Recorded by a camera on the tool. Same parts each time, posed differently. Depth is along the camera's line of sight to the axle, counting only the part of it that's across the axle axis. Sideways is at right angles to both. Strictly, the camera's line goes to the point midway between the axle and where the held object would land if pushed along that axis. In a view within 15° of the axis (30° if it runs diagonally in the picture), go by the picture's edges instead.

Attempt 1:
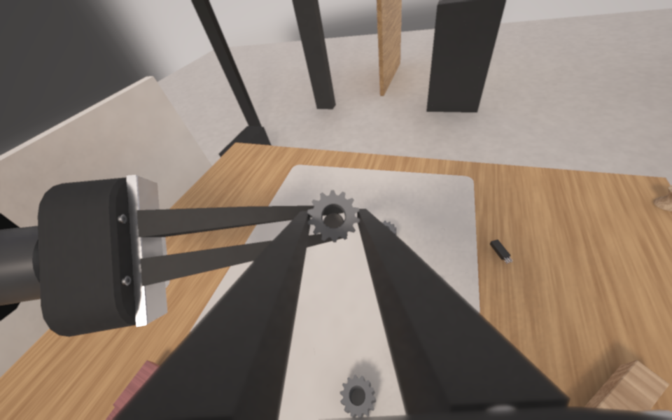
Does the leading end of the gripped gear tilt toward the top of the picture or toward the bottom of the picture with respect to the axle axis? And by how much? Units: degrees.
0 deg
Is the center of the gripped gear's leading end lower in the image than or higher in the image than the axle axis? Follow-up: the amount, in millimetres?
Higher, 3 mm
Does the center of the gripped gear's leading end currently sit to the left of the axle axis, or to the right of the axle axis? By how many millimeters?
0 mm
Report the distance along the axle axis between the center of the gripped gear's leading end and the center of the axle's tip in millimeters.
Can't tell exactly from nearly end-on: roughly 1 to 18 mm. A side view would settle it.

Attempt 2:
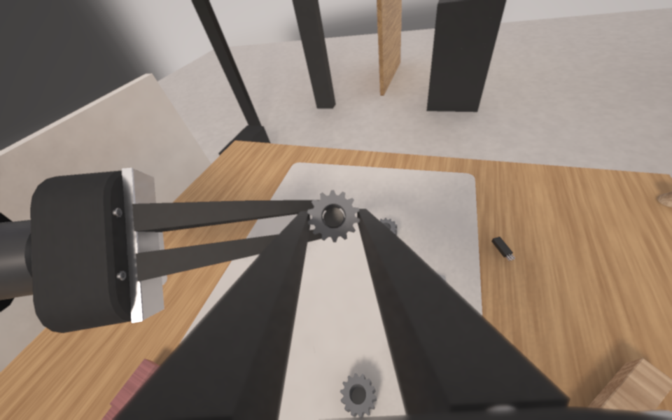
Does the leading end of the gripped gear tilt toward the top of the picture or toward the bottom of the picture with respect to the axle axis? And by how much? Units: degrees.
0 deg
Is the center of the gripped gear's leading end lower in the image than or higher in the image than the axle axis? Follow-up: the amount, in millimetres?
0 mm
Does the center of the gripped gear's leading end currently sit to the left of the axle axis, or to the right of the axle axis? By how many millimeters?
0 mm
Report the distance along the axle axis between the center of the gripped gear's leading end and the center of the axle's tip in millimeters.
Can't tell exactly from nearly end-on: roughly 0 to 14 mm. A side view would settle it.

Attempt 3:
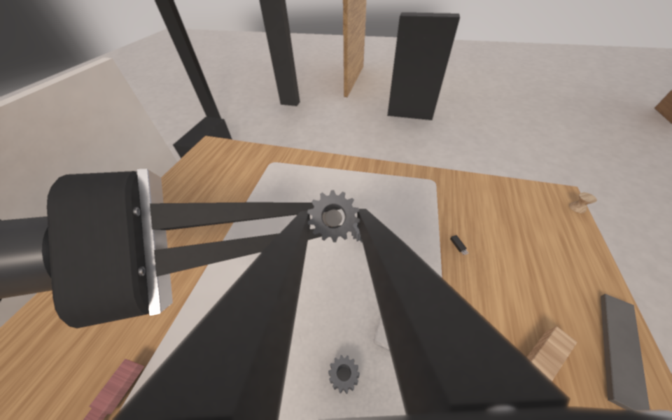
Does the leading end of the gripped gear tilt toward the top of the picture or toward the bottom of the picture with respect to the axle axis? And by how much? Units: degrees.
0 deg
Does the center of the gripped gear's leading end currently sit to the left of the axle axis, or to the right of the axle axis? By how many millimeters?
Left, 4 mm
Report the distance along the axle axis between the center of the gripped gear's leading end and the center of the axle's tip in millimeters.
Can't tell exactly from nearly end-on: roughly 22 to 42 mm. A side view would settle it.

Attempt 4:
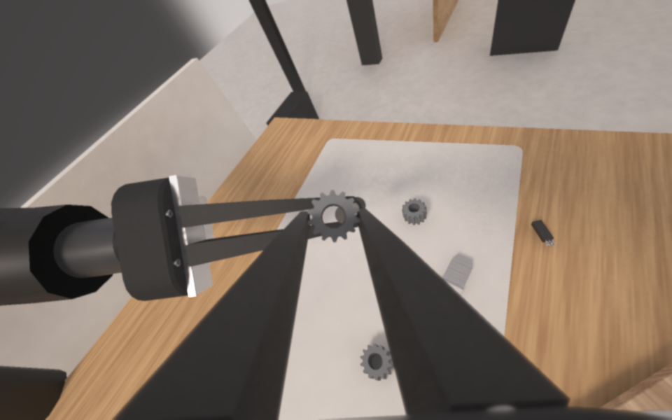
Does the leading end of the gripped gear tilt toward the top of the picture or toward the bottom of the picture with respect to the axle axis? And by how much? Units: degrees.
Down, 8 deg
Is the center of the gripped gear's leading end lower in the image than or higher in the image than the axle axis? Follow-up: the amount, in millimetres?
0 mm
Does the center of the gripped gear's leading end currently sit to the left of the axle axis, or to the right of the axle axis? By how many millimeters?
Left, 4 mm
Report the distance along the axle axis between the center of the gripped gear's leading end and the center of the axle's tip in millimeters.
Can't tell exactly from nearly end-on: roughly 11 to 29 mm. A side view would settle it.

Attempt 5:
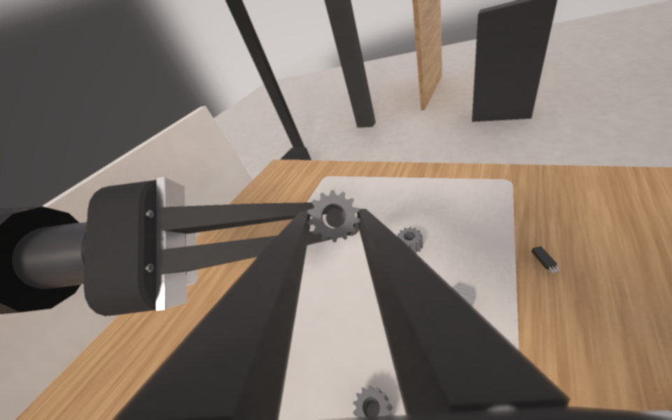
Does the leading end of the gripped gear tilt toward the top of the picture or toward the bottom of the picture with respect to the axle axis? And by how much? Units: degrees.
Up, 4 deg
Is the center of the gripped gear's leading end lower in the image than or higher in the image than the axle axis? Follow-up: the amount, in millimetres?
0 mm
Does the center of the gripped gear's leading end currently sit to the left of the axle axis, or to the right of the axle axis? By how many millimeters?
0 mm
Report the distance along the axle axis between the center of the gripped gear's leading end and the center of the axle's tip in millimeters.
Can't tell exactly from nearly end-on: roughly 2 to 19 mm. A side view would settle it.

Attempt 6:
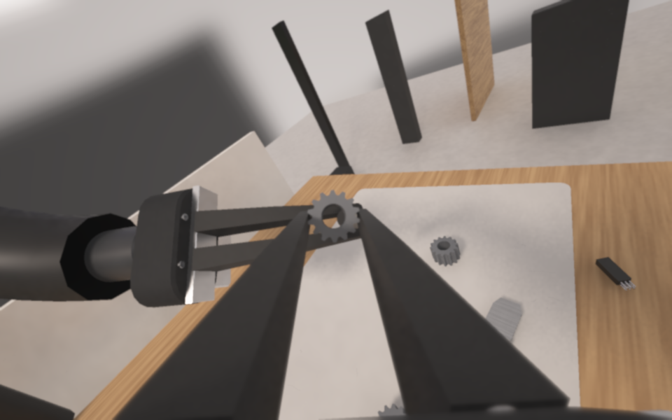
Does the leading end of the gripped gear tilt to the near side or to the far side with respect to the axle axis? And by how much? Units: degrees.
Far side, 22 deg
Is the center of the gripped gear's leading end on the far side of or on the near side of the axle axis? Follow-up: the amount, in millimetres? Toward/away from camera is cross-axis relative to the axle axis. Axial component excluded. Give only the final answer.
Far side, 5 mm
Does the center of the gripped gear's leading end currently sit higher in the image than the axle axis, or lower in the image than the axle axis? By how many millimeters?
Lower, 3 mm
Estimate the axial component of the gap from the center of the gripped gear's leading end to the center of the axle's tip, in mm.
7 mm

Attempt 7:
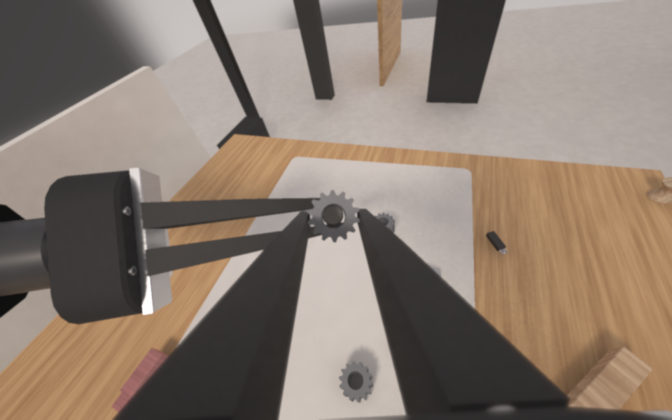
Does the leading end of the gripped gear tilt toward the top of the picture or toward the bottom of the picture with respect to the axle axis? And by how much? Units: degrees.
Down, 2 deg
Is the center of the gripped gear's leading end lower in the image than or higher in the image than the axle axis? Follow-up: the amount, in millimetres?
Lower, 2 mm
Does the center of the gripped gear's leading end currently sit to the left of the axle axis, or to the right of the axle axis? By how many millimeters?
Right, 1 mm
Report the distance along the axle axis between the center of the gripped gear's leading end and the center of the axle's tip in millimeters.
Can't tell exactly from nearly end-on: roughly 5 to 22 mm. A side view would settle it.

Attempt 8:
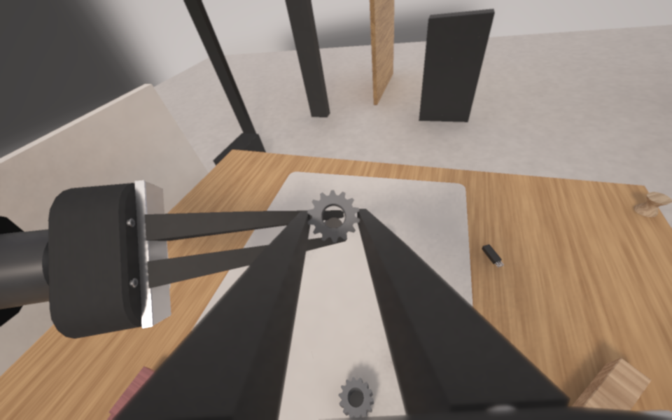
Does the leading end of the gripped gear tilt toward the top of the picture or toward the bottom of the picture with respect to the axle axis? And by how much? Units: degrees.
Up, 2 deg
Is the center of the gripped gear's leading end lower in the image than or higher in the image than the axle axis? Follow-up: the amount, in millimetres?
Higher, 6 mm
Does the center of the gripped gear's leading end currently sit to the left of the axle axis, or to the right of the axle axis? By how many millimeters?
Left, 1 mm
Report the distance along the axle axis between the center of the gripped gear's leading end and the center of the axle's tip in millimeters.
Can't tell exactly from nearly end-on: roughly 9 to 26 mm. A side view would settle it.
